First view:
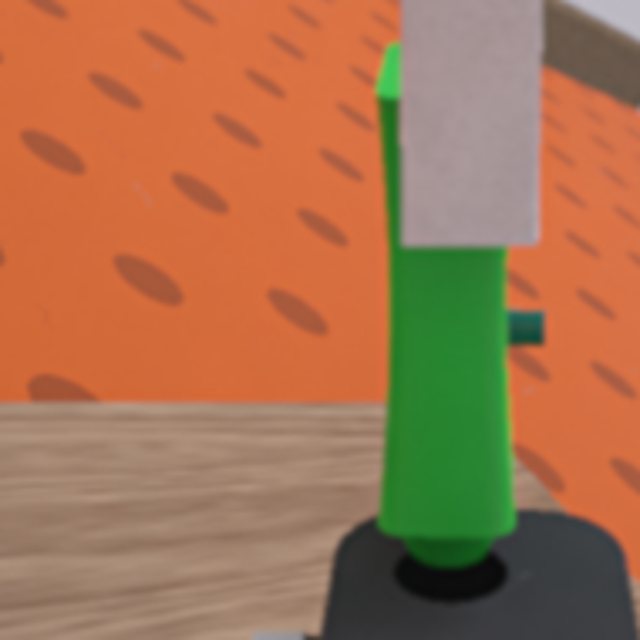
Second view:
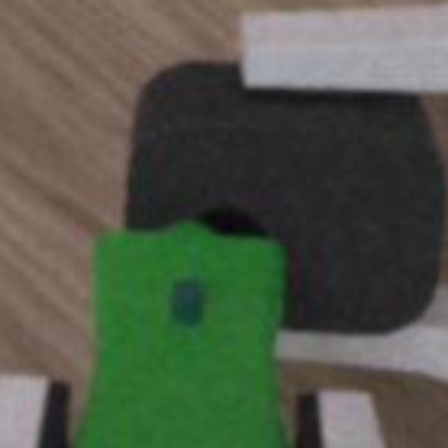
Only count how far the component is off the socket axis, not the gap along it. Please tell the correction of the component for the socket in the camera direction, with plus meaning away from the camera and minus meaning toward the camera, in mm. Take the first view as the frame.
-4.2 mm

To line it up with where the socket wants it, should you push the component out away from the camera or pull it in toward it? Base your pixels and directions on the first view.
Pull in

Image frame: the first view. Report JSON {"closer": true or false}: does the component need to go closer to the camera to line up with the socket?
{"closer": true}
